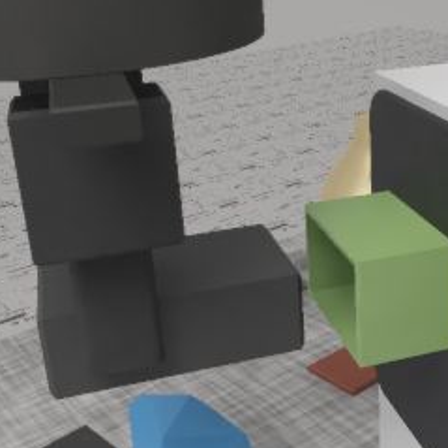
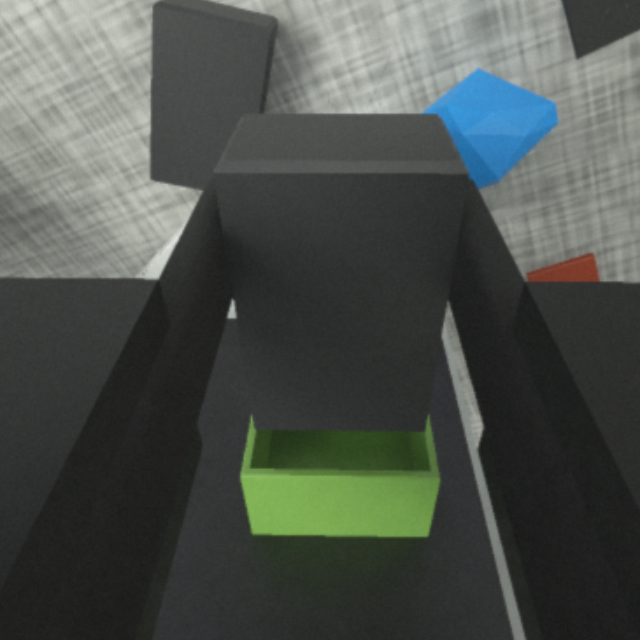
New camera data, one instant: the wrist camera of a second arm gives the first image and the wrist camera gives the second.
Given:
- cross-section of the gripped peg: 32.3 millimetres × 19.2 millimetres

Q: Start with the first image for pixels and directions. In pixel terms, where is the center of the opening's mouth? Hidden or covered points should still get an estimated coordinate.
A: (329, 280)
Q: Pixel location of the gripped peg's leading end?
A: (285, 282)
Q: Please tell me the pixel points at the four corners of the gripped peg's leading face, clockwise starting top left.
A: (267, 228), (301, 275), (304, 341), (271, 287)
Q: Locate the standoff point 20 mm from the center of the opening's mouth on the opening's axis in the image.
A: (252, 294)
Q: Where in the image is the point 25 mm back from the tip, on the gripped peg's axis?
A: (183, 300)
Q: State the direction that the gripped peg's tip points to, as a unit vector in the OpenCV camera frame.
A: [0.95, -0.14, 0.28]
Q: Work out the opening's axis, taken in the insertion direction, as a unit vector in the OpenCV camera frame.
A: [0.95, -0.15, 0.28]
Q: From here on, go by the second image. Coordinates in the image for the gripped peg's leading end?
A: (339, 391)
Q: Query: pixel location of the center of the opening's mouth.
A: (340, 417)
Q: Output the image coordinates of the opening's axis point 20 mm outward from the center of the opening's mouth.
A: (340, 356)
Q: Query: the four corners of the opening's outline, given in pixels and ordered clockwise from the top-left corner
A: (265, 373), (415, 375), (431, 471), (249, 468)
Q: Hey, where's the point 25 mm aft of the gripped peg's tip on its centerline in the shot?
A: (340, 301)
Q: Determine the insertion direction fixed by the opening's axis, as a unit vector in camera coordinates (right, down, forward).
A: [0.01, 0.84, 0.54]
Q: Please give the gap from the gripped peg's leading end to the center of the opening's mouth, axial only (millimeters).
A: 11.5
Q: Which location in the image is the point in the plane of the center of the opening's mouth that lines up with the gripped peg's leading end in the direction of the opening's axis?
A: (339, 425)
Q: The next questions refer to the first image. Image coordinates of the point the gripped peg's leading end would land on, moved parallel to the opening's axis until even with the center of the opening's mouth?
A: (329, 274)
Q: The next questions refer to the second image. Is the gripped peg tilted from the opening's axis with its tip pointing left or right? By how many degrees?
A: 0 degrees
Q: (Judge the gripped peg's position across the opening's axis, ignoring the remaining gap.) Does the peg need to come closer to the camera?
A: No.
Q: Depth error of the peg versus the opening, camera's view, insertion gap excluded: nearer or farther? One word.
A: nearer
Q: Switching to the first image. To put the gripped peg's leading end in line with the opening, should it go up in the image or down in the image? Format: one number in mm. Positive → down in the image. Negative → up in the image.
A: +1.6
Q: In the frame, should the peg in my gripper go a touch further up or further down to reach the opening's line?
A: down
